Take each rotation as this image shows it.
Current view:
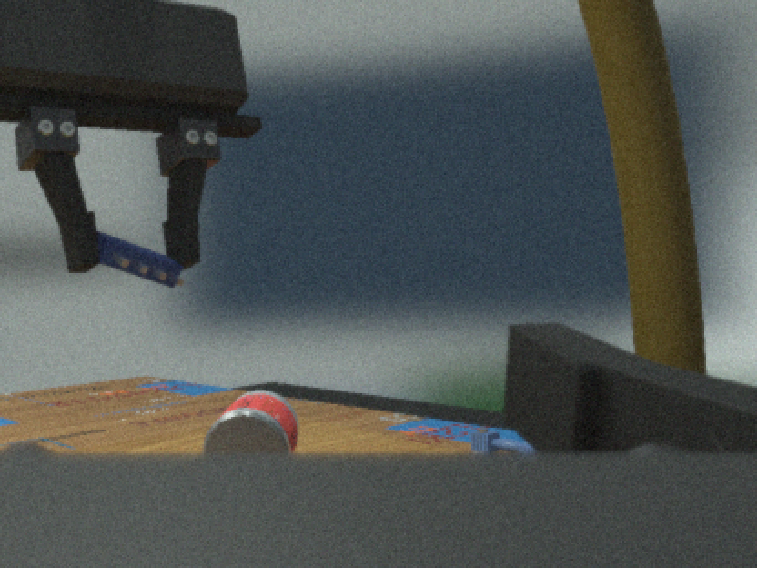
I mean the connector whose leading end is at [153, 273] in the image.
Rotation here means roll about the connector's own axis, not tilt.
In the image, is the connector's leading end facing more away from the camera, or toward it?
toward
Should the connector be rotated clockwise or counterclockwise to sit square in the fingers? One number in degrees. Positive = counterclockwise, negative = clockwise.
19
